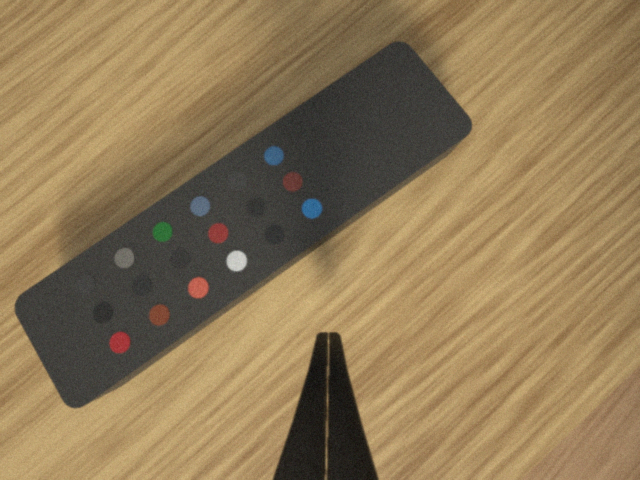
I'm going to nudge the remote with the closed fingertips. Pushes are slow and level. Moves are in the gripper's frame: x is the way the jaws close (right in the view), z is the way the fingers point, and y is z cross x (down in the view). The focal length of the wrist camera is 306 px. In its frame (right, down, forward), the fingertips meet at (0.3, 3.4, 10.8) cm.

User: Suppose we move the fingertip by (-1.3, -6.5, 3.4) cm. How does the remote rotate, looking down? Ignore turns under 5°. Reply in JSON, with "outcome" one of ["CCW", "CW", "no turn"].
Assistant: {"outcome": "CCW"}
